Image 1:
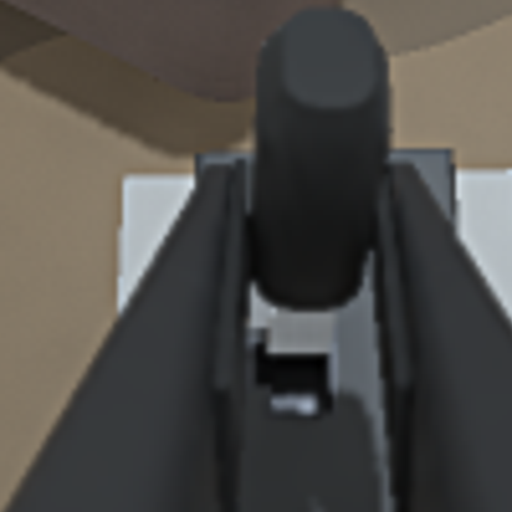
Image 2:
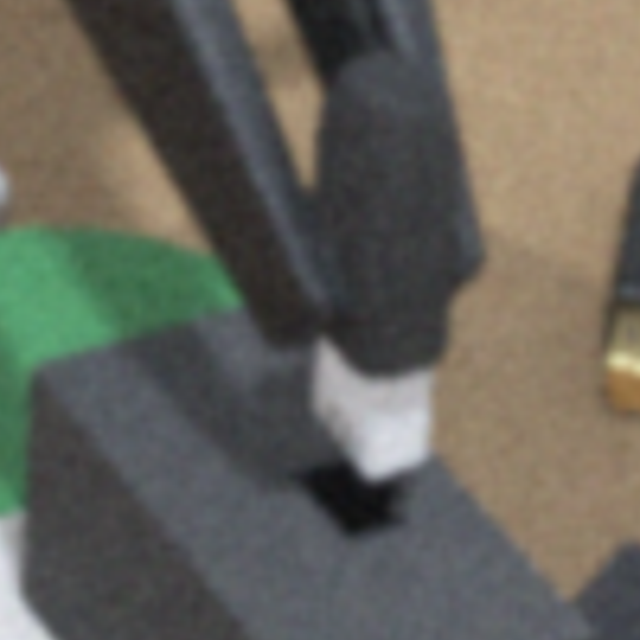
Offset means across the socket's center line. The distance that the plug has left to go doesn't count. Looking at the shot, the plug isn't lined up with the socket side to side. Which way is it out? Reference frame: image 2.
Right
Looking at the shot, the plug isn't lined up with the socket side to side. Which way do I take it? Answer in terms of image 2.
Left
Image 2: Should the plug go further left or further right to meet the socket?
left
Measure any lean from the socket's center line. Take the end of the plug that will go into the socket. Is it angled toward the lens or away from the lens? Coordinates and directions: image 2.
Away from the lens
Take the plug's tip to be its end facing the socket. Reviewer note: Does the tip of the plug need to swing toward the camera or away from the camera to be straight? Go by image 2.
The tip needs to swing 6° toward the camera.
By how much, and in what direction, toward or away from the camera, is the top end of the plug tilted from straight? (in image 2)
6° toward the camera
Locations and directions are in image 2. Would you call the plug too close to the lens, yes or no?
Yes
